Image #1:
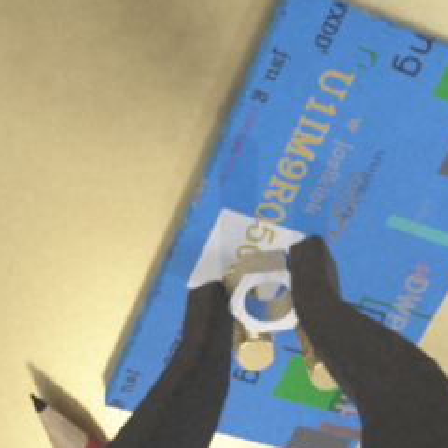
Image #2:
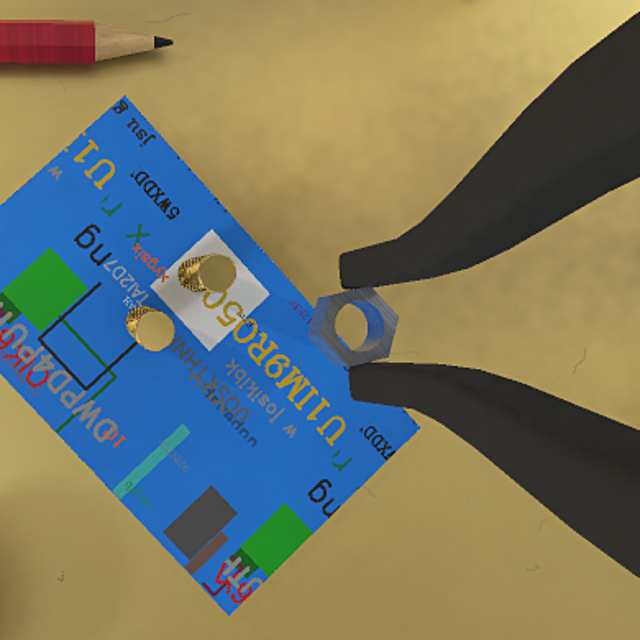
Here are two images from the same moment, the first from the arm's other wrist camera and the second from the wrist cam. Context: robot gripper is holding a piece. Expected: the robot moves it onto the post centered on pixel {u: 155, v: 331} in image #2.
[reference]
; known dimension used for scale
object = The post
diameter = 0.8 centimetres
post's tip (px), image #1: (329, 375)
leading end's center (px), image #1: (266, 279)
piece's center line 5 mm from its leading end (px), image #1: (268, 295)
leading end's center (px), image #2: (344, 327)
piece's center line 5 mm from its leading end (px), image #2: (355, 326)
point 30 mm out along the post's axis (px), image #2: (177, 346)
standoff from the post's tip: 9.6 mm
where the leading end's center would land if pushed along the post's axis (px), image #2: (325, 323)
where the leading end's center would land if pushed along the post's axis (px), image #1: (258, 252)

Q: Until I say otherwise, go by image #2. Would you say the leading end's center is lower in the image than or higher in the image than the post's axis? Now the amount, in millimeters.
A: higher, 1.2 mm

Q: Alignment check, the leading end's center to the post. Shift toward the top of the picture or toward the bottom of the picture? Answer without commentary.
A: down

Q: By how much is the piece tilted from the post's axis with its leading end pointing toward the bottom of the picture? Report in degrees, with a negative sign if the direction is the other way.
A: 5

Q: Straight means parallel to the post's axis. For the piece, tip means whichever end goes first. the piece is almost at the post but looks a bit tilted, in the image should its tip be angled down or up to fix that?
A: its tip should be angled up.
